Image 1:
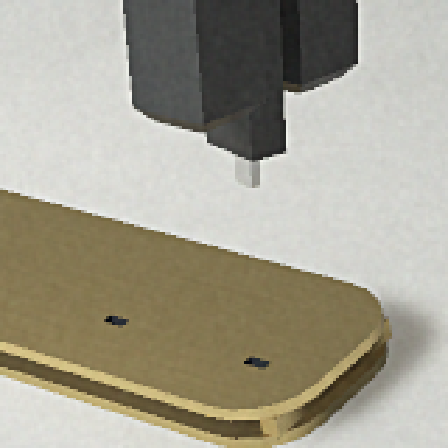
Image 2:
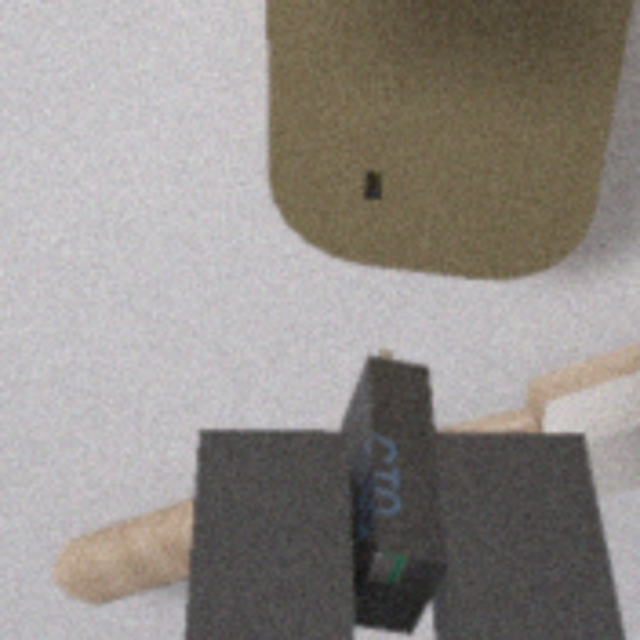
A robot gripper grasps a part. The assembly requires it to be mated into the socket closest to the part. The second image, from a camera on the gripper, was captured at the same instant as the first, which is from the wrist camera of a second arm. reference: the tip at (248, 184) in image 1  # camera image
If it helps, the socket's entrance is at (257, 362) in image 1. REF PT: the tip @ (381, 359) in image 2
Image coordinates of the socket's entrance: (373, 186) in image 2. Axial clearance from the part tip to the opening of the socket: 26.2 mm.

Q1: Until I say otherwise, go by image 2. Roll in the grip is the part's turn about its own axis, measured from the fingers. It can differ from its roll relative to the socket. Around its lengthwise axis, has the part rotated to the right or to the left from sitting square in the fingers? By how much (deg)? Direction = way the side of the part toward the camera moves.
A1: Hard to tell from this view: probably between 3° right and 36° right. I'd look again from closer, or from another side.
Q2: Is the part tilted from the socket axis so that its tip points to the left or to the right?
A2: Left
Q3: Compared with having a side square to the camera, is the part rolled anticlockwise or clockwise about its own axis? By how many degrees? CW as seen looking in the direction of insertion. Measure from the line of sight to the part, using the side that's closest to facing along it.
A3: Unclear from this view: probably between 29° clockwise and 4° anticlockwise. I'd look again from closer, or from another side.
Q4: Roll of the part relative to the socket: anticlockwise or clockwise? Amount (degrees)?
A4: Hard to tell from this view: probably between 31° clockwise and 2° anticlockwise. A closer look or another angle would help.
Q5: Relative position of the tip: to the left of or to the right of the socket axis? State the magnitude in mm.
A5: Right, 4.9 mm
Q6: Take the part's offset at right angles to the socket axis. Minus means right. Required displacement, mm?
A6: 4.9 mm
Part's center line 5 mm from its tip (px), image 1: (246, 147)
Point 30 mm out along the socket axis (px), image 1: (215, 173)
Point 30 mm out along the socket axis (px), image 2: (324, 371)
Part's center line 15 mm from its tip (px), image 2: (388, 478)
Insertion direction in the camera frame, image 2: [0.22, -0.65, 0.73]
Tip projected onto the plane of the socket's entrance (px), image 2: (416, 198)
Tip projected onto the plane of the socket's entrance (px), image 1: (282, 347)
